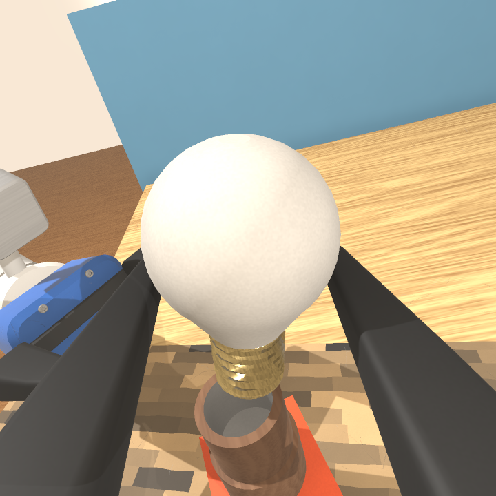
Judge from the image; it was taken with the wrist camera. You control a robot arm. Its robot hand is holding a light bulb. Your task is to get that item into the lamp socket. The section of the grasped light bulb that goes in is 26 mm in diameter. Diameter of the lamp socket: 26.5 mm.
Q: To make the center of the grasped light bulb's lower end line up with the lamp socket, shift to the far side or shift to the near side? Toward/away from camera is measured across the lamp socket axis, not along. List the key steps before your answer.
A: Bottom at (249, 370), lamp socket at (237, 401)
Gap along the axis ≈ 9.0 mm
Pushed straight in, it lands at (254, 384)
Its miss has a component of 8.5 px to the far side
Scale that way ≈ 2.29 px/mm
Offset = 8.5 / 2.29 = 3.7 mm
=> Near side

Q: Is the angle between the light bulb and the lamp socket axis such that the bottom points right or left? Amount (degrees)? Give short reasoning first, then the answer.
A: Bottom at (249, 370)
50 mm back along its center line: (242, 259)
If it were straight, that would be at (212, 265)
The difference has a component of 29.7 px right
At about 3.4 px/mm, that's 29.7 / 3.4 = 8.7 mm
Its tail end leans asin(8.7 / 50) = 10° that way, so its bottom points left
=> 10° left

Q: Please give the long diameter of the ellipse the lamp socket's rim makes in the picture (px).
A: 73

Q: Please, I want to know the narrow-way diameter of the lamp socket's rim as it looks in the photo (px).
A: 62

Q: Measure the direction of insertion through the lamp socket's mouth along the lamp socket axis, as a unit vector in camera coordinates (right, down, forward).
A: [0.22, 0.80, 0.55]

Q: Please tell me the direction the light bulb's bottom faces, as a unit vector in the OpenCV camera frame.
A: [0.05, 0.84, 0.54]

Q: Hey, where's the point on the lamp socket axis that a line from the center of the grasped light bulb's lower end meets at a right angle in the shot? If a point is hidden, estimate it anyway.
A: (231, 387)
